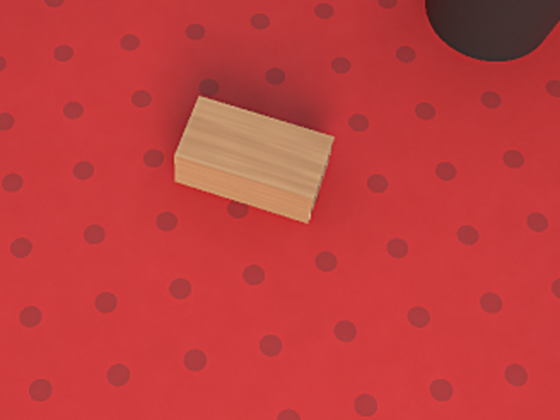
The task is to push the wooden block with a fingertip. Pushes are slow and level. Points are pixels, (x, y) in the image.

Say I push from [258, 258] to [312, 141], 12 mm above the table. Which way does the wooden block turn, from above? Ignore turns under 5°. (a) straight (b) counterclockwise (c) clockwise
b
